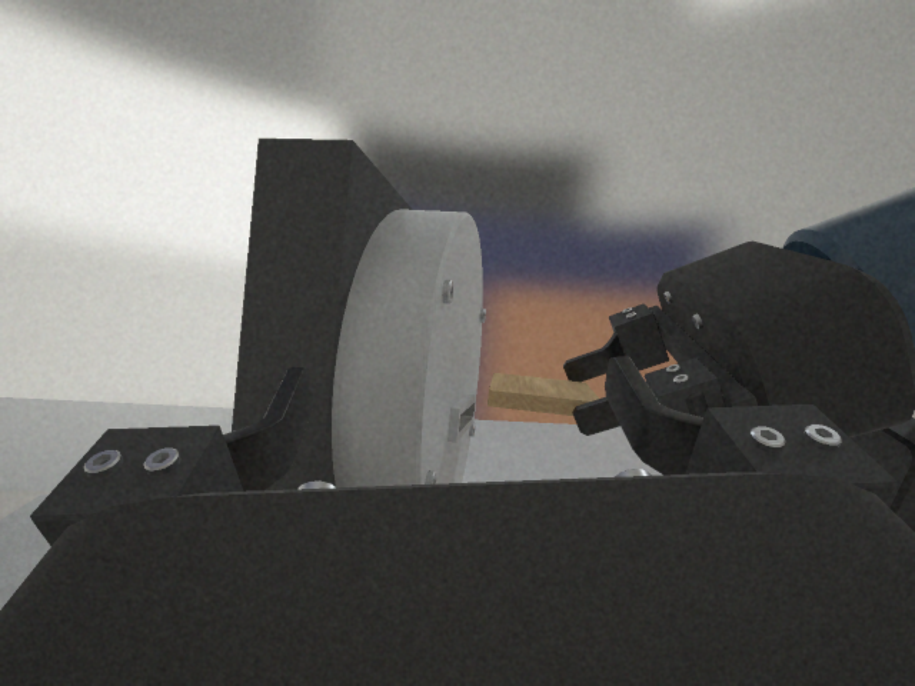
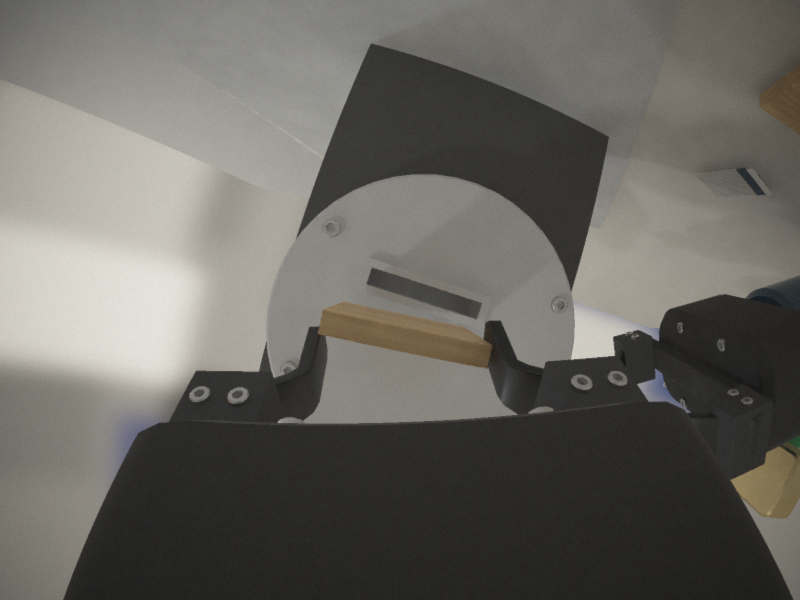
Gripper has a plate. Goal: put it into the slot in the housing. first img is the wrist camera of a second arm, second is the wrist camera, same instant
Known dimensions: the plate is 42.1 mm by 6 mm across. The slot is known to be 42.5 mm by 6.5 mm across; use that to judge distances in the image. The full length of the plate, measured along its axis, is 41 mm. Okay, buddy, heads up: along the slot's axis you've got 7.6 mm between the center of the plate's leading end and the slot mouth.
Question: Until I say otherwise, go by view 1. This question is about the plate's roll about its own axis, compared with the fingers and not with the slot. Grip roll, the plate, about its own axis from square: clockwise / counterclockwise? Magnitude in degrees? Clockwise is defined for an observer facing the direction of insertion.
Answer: clockwise, 14 deg
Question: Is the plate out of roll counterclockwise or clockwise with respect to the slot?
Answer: counterclockwise
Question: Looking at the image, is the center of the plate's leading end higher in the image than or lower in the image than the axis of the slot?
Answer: higher
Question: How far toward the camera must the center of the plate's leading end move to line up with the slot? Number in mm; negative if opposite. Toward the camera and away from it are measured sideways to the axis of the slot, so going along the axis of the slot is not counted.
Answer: 4
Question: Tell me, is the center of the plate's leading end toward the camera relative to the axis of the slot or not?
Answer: no
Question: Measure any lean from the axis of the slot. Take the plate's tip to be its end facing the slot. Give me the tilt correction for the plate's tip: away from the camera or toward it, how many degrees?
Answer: Away from the camera, 3°
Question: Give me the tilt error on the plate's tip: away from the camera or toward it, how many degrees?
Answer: Toward the camera, 3°
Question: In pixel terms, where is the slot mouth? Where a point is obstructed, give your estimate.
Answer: (467, 415)
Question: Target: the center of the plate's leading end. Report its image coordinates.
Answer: (490, 387)
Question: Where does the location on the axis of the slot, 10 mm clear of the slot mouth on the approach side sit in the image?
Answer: (492, 418)
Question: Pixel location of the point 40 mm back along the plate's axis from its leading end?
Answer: (590, 398)
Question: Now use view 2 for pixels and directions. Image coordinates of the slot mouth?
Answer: (425, 293)
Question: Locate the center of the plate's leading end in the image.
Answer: (402, 322)
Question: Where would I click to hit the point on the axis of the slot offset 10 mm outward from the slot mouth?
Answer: (429, 295)
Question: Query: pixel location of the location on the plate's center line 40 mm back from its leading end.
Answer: (406, 339)
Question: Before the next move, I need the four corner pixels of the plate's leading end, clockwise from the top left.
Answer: (344, 301), (463, 326), (460, 343), (340, 318)
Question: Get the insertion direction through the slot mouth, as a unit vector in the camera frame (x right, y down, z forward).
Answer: [-0.07, -0.09, 0.99]
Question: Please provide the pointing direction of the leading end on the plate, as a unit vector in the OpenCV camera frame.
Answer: [-0.02, -0.06, 1.00]
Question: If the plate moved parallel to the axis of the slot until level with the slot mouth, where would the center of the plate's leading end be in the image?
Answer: (401, 320)
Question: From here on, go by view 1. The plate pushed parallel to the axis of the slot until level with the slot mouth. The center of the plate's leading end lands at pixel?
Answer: (472, 385)
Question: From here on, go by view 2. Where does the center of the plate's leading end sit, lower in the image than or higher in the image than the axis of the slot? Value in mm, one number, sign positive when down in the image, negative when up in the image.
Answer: 9
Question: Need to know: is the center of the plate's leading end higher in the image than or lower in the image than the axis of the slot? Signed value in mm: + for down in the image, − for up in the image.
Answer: 9
